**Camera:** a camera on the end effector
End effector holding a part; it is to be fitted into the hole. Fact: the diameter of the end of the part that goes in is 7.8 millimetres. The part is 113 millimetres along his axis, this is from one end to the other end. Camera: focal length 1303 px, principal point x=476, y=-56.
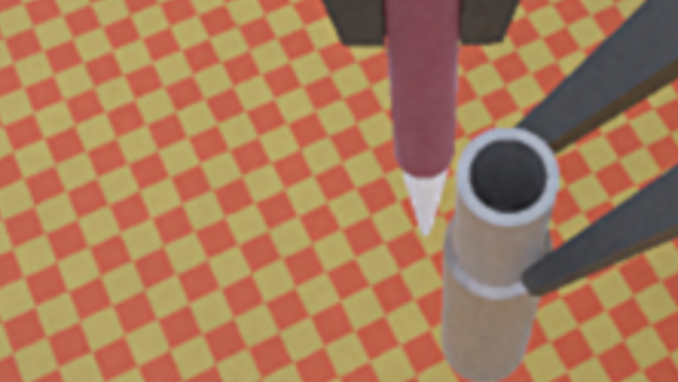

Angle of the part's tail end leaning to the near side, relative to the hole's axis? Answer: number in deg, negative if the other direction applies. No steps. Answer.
0
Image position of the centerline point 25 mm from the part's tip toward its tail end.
x=425, y=180
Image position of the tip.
x=425, y=230
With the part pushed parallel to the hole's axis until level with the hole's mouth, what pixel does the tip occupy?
x=426, y=233
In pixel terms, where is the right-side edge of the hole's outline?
x=547, y=178
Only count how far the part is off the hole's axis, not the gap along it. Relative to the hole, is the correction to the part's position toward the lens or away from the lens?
Away from the lens
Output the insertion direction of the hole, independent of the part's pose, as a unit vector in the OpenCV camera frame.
[-0.03, 0.49, 0.87]
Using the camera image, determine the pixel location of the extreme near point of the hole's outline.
x=506, y=214
